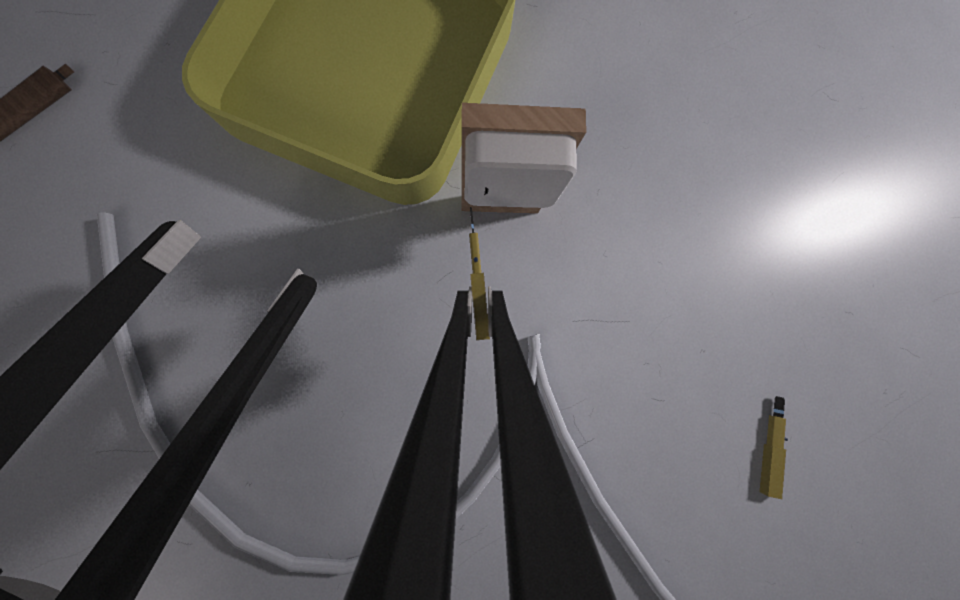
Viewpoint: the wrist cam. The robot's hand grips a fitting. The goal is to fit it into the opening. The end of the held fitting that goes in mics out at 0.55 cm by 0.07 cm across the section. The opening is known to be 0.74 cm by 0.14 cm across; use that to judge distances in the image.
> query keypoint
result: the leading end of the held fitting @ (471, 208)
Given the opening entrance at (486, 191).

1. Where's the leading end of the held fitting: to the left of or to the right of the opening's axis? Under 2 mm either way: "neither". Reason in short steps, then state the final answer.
Tip at (471, 208), opening at (486, 191)
Gap along the axis ≈ 7.3 mm
Pushed straight in, it lands at (471, 189)
Its miss has a component of 15.3 px to the left
Scale that way ≈ 2.7 px/mm
Offset = 15.3 / 2.7 = 5.7 mm
So: left

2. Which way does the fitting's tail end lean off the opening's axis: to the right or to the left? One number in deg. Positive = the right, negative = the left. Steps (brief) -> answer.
Tip at (471, 208)
30 mm back along its center line: (478, 290)
If it were straight, that would be at (469, 289)
The difference has a component of 8.6 px to the right
At about 2.8 px/mm, that's 8.6 / 2.8 = 3.1 mm
Its tail end leans asin(3.1 / 30) = 6° that way, so its tip points to the left
So: 6
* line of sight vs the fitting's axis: 70 degrees
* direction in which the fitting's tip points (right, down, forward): [-0.09, -0.99, 0.08]
